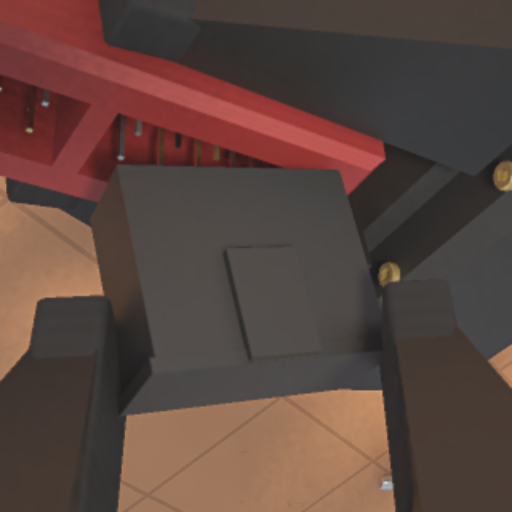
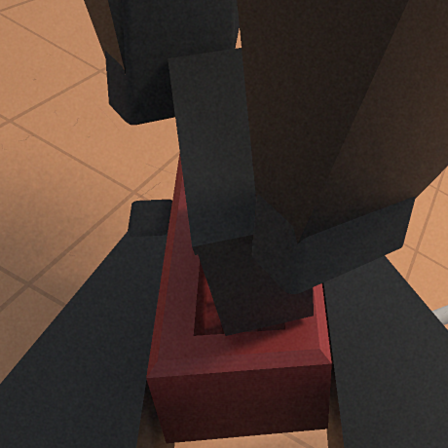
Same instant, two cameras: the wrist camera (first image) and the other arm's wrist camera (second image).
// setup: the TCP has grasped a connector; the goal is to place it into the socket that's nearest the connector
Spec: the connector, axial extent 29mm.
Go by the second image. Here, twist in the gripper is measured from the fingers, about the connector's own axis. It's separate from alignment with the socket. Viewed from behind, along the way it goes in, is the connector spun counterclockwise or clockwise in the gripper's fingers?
clockwise
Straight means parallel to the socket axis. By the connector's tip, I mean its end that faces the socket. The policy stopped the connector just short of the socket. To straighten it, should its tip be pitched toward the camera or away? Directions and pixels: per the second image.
Its tip should be pitched toward the camera.
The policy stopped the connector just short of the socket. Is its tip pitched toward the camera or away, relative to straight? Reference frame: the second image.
Its tip is pitched away from the camera.
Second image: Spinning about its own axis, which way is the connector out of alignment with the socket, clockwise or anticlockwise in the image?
It's out anticlockwise.
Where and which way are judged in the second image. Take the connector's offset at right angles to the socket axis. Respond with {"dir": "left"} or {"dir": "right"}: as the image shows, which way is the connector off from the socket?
{"dir": "right"}
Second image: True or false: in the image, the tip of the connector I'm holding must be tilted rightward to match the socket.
False
